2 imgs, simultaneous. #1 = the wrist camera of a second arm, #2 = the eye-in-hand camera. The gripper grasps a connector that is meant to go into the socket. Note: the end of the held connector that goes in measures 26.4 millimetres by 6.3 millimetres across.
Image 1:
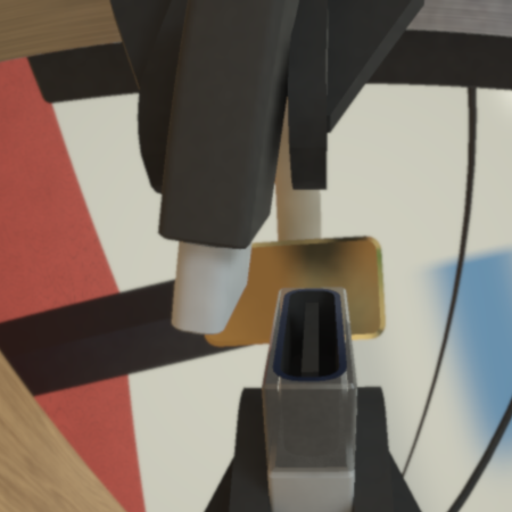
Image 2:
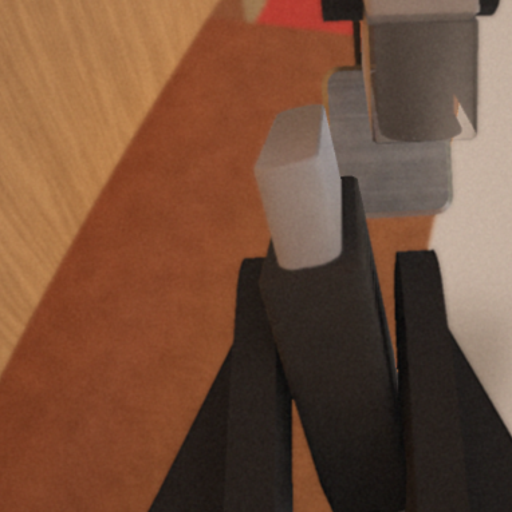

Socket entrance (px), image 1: x=311, y=327
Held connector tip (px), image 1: x=214, y=301
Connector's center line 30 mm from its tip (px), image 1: x=242, y=80
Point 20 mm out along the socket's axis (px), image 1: x=308, y=171
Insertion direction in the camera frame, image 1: [0.02, 0.92, 0.39]
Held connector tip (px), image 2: x=293, y=131
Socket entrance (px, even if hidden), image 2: x=410, y=98
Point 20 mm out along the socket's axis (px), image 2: x=411, y=248
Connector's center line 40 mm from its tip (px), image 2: x=363, y=417
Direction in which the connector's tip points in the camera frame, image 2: [-0.22, -0.93, -0.28]
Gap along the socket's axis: 1.7 mm
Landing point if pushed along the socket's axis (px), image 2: x=292, y=116
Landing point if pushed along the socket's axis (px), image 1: x=215, y=313
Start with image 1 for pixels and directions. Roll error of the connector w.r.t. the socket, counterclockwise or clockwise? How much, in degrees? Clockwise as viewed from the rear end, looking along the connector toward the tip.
Clockwise, 1°
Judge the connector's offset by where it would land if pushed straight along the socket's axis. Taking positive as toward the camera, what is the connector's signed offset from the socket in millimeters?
-6.4 mm
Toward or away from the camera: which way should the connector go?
Toward the camera
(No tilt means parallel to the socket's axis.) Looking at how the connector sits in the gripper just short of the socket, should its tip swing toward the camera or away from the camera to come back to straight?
Its tip should swing 4° away from the camera.
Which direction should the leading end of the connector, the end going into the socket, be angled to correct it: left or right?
right
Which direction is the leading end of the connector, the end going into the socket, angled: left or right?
left
